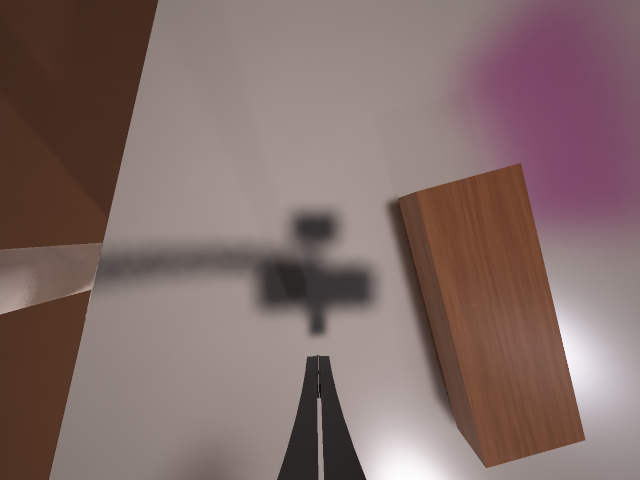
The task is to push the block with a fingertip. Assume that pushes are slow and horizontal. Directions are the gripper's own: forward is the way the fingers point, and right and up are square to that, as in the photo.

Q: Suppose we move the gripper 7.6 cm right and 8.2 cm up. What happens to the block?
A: It slides, and turns clockwise by about 20° (seen from above).
